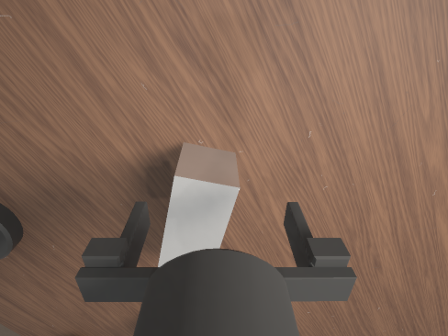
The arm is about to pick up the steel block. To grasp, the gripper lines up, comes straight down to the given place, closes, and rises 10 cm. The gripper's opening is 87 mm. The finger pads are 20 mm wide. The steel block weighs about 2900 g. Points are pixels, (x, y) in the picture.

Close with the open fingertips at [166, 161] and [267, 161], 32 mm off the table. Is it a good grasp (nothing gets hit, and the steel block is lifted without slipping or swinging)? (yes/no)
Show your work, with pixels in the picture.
Way in: clear.
The fingers overlap it by 24 mm from their tips.
They meet a corner or a slope.
That's too steep for friction to hold.
Answer: no
